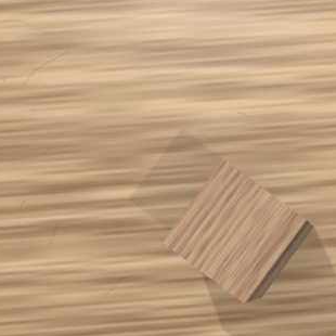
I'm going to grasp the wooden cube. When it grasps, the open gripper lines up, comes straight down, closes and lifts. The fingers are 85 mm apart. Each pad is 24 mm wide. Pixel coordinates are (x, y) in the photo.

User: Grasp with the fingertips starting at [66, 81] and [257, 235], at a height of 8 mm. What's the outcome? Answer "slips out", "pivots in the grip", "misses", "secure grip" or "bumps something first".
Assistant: bumps something first
